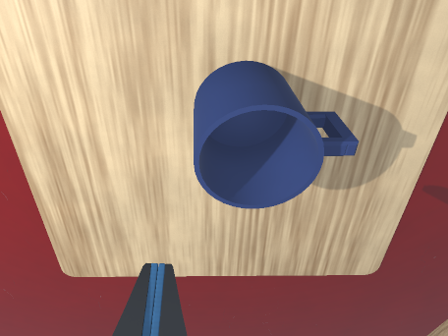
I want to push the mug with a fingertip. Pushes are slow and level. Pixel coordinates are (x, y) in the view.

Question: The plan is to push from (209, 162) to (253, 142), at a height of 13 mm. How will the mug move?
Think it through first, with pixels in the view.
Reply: In the view, it goes mostly right.
The center of mass is at (255, 126). Projected to the push's height, it's at (251, 114).
The push's line passes below the center of mass.
Pushing right, below the center of mass, turns it counterclockwise.
Answer: It slides, and turns counterclockwise by about 30° (seen from above).
